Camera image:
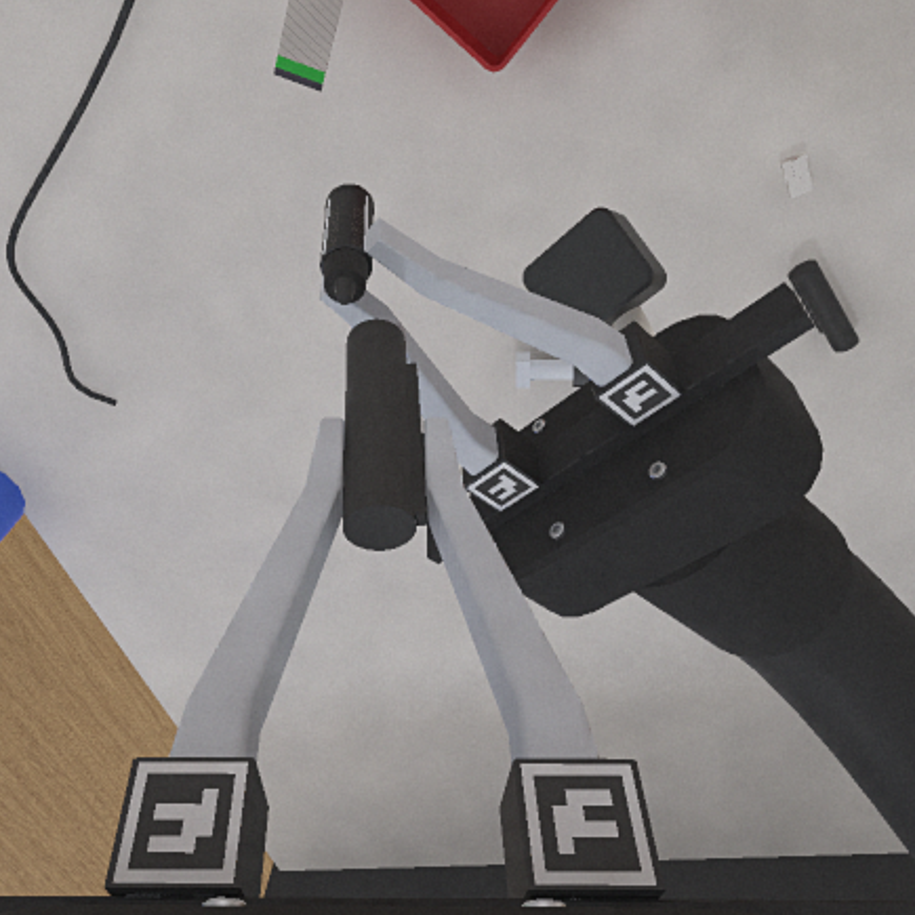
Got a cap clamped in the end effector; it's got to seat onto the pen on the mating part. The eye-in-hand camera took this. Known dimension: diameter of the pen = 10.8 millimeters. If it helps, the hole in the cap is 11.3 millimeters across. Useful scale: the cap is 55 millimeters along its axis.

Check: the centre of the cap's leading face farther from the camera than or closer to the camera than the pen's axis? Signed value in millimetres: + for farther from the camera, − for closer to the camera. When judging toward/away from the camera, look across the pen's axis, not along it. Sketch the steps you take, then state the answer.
Leading end at (376, 341), pen at (344, 299)
Gap along the axis ≈ 1.1 mm
Pushed straight on, it lands at (376, 339)
Its miss has a component of 38.4 px farther from the camera
Scale that way ≈ 3.51 px/mm
Offset = 38.4 / 3.51 = 10.9 mm
So: 10.9
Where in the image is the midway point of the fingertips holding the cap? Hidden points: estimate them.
(384, 436)
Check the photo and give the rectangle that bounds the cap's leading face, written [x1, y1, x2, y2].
[346, 318, 405, 364]
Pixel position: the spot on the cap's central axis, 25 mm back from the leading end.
(377, 416)
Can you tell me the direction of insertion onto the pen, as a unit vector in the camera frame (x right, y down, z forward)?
[0.01, -0.72, 0.70]
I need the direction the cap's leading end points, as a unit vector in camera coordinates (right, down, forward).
[-0.01, -0.73, 0.69]
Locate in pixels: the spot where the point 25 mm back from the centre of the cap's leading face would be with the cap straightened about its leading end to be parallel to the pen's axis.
(375, 414)
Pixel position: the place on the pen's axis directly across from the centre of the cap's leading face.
(344, 302)
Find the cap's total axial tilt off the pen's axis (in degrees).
1
